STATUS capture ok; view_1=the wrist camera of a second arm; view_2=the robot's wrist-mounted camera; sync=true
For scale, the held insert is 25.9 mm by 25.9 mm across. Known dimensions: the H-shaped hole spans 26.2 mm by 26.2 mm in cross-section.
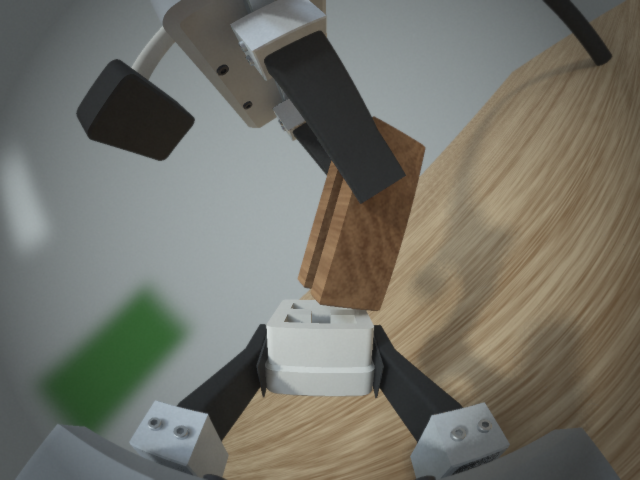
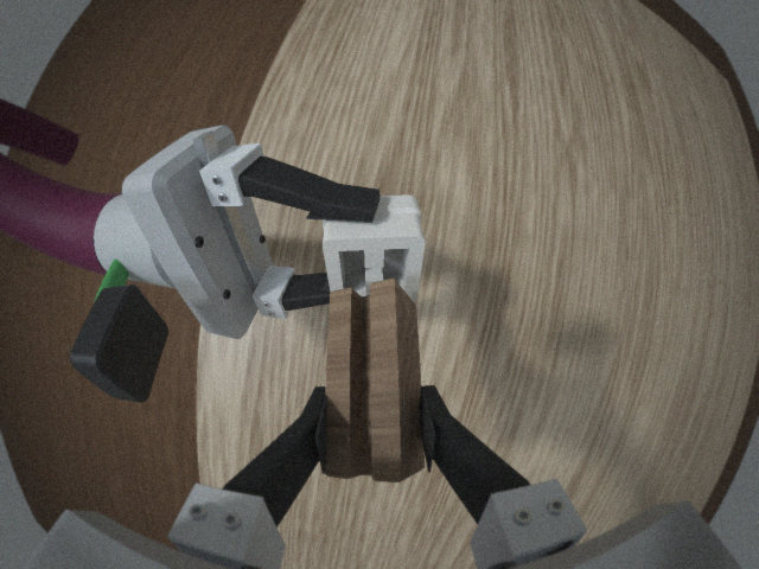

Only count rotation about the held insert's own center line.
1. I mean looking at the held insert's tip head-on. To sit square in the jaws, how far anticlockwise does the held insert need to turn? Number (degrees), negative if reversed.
24

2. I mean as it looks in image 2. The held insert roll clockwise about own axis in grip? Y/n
no

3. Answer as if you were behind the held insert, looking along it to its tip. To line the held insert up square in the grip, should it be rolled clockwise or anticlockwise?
clockwise

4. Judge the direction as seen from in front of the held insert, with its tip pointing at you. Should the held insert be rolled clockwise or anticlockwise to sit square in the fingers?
anticlockwise
